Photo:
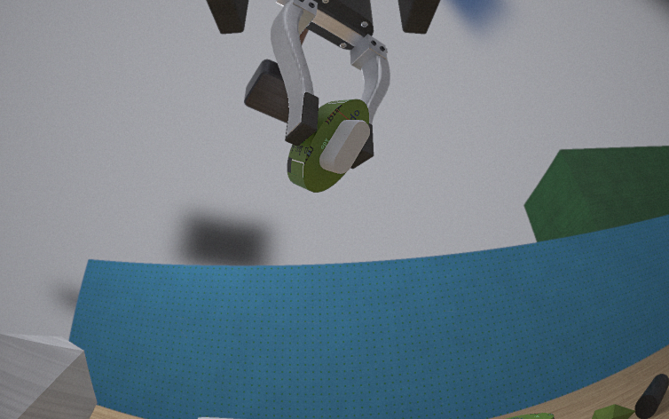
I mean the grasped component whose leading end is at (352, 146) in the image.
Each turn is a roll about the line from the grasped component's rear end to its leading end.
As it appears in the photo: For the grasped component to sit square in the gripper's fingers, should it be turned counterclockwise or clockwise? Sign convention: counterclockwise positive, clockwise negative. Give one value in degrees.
13
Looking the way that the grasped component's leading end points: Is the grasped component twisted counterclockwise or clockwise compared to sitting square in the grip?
Counterclockwise
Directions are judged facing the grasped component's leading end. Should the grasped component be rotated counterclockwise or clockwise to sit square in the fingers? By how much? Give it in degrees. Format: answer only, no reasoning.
Counterclockwise, 13°
